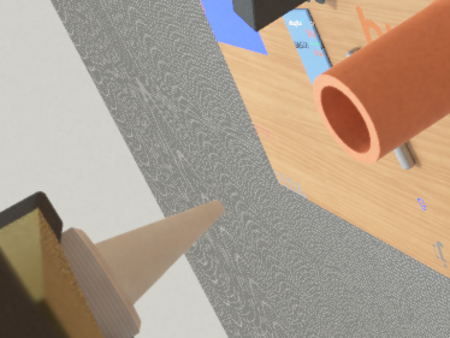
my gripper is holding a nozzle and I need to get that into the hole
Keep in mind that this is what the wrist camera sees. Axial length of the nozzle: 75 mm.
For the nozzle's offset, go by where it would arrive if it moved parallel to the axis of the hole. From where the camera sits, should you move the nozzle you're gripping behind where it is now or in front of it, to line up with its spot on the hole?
Behind
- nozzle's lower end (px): (221, 205)
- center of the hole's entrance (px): (344, 119)
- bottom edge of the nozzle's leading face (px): (224, 211)
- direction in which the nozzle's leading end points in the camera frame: [0.84, -0.54, 0.08]
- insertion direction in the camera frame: [0.84, -0.54, 0.08]
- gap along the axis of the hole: 21.8 mm
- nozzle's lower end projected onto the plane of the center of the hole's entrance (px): (351, 121)
